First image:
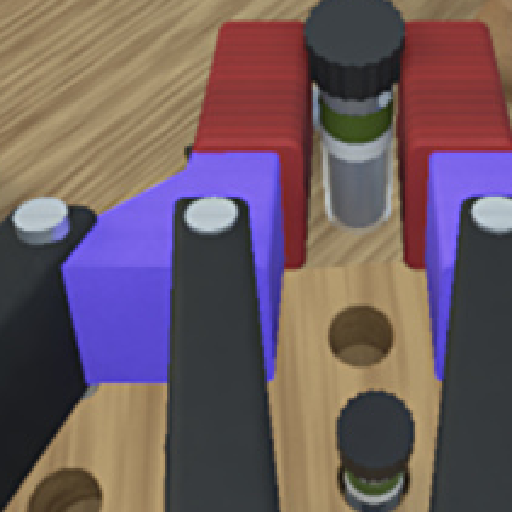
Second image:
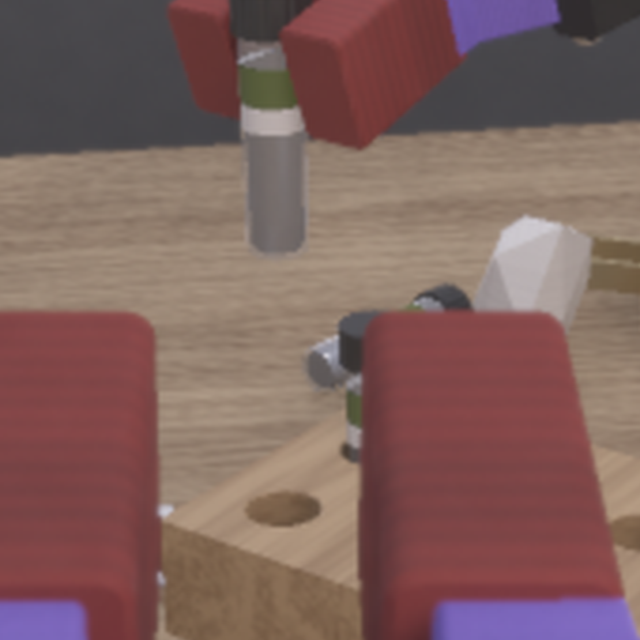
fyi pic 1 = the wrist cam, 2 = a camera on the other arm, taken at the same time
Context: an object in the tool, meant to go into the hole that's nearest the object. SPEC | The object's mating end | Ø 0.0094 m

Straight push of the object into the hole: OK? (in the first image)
Yes. It's lined up and straight, so push it straight in.
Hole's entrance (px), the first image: (361, 334)
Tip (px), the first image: (358, 209)
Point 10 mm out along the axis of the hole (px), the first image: (361, 309)
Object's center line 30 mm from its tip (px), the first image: (355, 79)
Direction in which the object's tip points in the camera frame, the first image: [0.00, 0.63, 0.78]
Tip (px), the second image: (277, 250)
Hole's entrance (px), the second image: (283, 507)
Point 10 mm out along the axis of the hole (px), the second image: (281, 450)
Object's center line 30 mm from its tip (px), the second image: (272, 52)
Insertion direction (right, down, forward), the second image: [0.03, 0.89, 0.45]
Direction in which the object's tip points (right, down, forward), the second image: [0.02, 0.89, 0.46]
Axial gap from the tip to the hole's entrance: 43.0 mm
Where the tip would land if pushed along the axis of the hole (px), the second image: (286, 507)
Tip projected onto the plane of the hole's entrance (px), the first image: (358, 336)
